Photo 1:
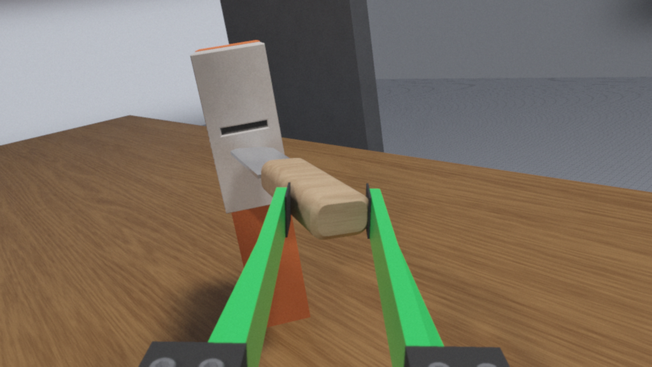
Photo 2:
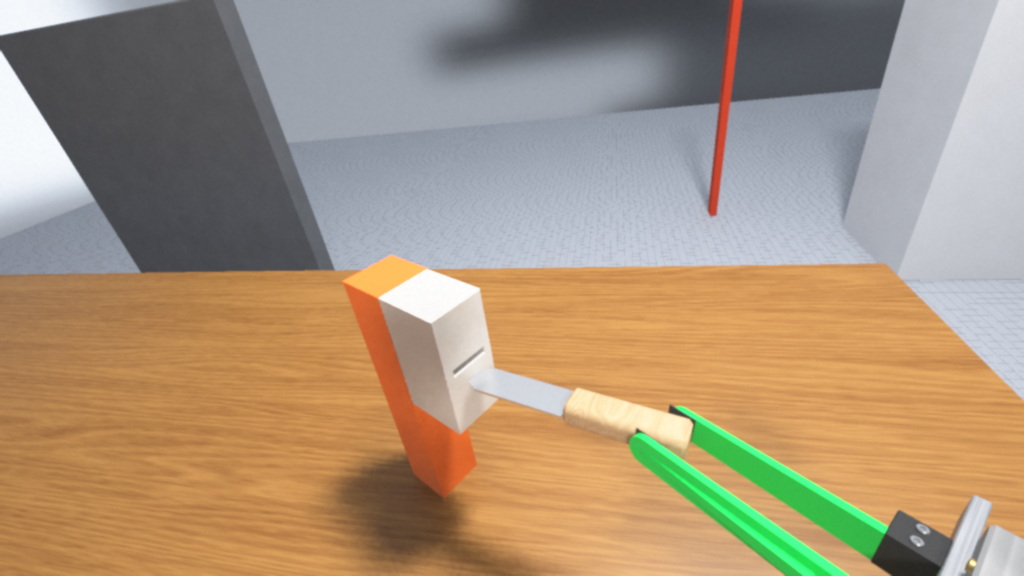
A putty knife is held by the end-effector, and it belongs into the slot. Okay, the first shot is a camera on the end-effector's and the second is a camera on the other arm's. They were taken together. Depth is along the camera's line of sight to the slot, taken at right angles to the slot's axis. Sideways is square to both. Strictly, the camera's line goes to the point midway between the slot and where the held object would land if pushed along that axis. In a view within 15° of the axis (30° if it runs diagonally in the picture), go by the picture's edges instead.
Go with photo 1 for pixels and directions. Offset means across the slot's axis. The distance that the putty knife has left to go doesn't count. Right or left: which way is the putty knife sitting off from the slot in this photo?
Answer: right
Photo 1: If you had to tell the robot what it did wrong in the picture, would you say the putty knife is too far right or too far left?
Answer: I'd say it's too far right.
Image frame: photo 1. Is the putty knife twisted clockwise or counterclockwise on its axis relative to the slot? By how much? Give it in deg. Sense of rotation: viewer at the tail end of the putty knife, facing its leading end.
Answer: Clockwise, 9 degrees
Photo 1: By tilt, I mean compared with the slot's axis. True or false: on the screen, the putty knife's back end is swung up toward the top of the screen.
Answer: True
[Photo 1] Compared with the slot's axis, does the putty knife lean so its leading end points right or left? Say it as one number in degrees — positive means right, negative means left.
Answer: -12
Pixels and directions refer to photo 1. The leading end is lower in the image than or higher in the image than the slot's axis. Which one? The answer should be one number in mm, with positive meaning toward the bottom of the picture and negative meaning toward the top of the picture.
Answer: 11.5
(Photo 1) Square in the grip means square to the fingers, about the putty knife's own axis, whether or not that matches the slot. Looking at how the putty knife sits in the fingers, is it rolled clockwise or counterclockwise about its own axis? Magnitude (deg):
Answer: Counterclockwise, 1 degree
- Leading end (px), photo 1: [248, 148]
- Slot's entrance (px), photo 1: [244, 127]
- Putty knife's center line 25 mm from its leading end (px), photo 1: [260, 157]
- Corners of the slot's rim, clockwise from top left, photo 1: [220, 128], [267, 119], [268, 127], [221, 135]
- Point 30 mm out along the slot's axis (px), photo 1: [246, 138]
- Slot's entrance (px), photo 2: [469, 361]
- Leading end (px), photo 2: [474, 376]
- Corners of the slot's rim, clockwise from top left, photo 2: [453, 371], [483, 347], [484, 352], [455, 376]
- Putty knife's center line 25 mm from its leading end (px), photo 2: [508, 386]
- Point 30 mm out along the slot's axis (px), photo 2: [505, 379]
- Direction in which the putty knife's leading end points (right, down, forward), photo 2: [-0.87, -0.16, 0.47]
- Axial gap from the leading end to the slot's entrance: 1.6 mm
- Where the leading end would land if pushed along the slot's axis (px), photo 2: [472, 375]
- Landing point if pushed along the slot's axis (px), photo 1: [248, 147]
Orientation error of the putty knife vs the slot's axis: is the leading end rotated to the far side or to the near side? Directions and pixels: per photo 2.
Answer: Near side
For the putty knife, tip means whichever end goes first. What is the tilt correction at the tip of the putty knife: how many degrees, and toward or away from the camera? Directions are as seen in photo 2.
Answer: 7° away from the camera
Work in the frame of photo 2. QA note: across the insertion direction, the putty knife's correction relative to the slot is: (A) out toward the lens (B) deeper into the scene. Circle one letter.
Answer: A
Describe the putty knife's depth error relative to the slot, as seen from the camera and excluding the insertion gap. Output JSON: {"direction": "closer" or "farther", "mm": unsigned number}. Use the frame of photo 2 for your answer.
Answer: {"direction": "farther", "mm": 9.6}
